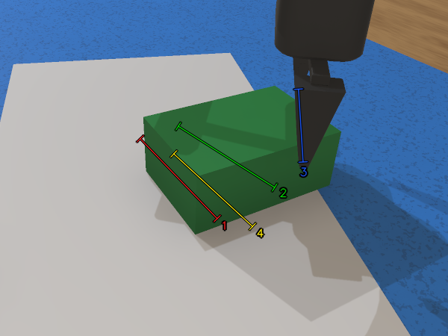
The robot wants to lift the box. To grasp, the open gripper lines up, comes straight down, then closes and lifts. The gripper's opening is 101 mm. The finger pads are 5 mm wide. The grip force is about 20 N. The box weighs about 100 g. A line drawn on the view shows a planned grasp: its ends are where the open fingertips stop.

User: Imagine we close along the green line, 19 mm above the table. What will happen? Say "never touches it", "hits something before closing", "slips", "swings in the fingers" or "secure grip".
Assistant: secure grip
